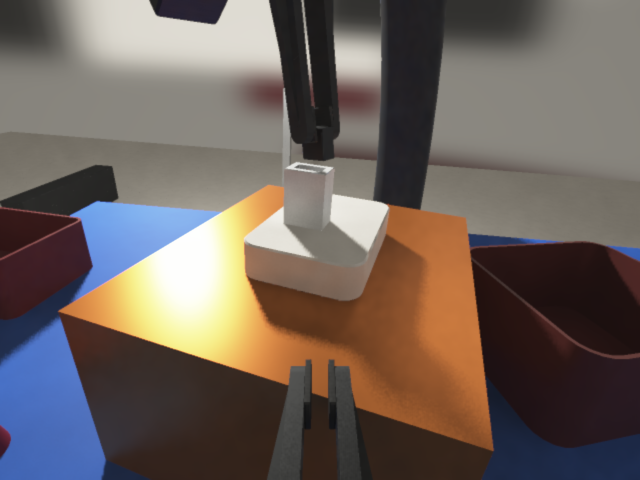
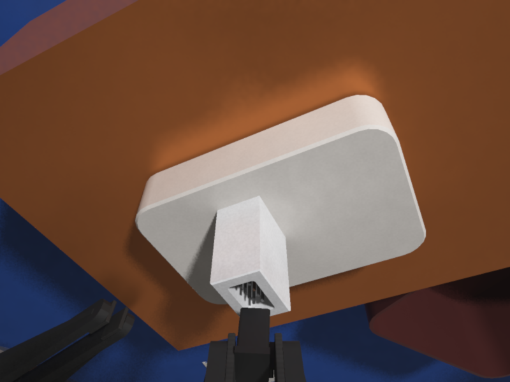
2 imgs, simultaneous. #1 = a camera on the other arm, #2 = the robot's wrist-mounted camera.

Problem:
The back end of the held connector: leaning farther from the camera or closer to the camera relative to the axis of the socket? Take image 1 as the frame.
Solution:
farther

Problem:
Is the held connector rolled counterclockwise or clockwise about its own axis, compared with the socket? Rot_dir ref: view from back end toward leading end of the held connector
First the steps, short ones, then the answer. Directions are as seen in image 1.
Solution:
Across its leading end, its midline runs from (308, 157) to (329, 159)
Matched to the socket, that would run from (305, 159) to (332, 158)
So it's rolled about 25° clockwise
Answer: clockwise

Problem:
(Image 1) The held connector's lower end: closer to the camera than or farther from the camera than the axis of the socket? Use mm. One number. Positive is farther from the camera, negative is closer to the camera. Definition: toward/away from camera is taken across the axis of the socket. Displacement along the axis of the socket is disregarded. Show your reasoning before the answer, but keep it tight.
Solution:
Image 1: leading end at (318, 158), socket at (309, 167)
Image 2: leading end at (255, 324), socket at (251, 298)
Let g be the gap along the axis, d the offset away from image 1's camera, and s the offset to the right in image 1
s ≈ 4.3 mm
In image 1 it looks 4.8 mm out along the axis: 0.97 g + 0.25 d = 4.8
In image 2 it looks 1.1 mm across the axis (right is positive): 0.72 d + 0.7 s = 1.1
Solving: g = 5.6 mm, d = -2.7 mm
Answer: -2.7

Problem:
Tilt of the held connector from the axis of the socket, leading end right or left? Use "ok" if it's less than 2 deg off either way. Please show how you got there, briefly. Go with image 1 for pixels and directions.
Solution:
Leading end at (318, 158)
10 mm back along its center line: (317, 138)
If it were straight, that would be at (320, 138)
The difference has a component of 2.8 px left
At about 2.0 px/mm, that's 2.8 / 2.0 = 1.4 mm
Its back end leans asin(1.4 / 10) = 8° that way, so its leading end points right
Answer: right

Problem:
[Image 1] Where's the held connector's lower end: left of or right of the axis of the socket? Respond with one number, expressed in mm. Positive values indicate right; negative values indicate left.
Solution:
+4.3

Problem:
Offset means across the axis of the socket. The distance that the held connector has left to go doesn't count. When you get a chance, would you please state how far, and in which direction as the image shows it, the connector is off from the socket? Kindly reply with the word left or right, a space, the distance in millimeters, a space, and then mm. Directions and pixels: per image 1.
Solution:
right 4.3 mm
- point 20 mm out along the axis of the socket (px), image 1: (312, 128)
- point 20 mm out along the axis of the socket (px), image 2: (251, 363)
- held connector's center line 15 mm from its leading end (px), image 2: (252, 370)
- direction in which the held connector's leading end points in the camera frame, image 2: [0.06, -0.54, 0.84]
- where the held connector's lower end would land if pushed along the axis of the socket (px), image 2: (255, 308)
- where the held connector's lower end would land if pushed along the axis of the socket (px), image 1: (318, 169)

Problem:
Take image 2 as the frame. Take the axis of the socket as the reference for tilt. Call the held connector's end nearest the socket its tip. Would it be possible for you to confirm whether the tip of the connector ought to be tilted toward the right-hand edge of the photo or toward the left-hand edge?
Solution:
It ought to be tilted toward the left-hand edge.

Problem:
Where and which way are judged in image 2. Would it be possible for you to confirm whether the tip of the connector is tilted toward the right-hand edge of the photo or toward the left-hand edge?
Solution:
It is tilted toward the right-hand edge.
